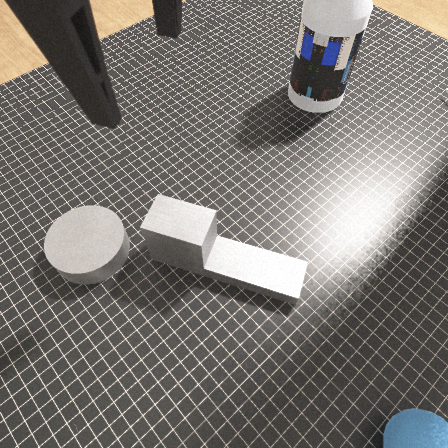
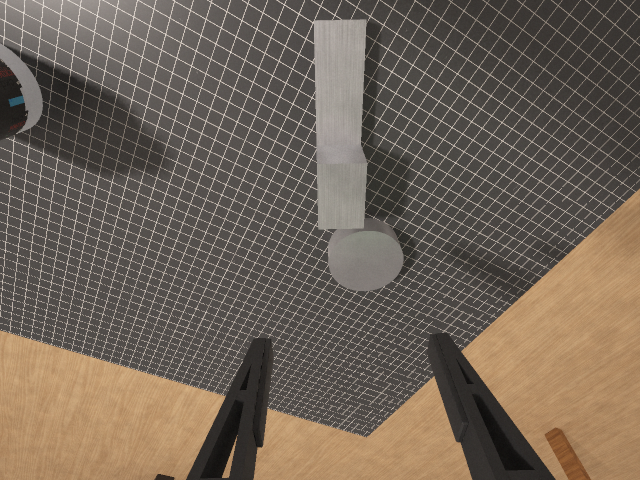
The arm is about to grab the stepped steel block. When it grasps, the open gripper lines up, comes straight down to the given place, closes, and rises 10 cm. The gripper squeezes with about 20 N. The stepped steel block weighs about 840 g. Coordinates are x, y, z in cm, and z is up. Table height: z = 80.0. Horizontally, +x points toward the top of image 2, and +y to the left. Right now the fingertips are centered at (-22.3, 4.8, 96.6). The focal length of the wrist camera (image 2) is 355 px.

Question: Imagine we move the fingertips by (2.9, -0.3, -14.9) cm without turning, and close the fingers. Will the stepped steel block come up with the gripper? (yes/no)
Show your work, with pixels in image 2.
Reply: Open fingertips: (294, 149) and (380, 147)
Their height above the table: 1.7 cm
Way in: clear.
The fingers overlap it by 3.4 cm from their tips.
Width at the pads: 3.0 cm
Once gripped, the pads press on it head-on.
Weight: about 840 g
Center of mass: (339, 153), 0.3 cm horizontally from the middle of where it's gripped
The pads can hold that.
Answer: yes
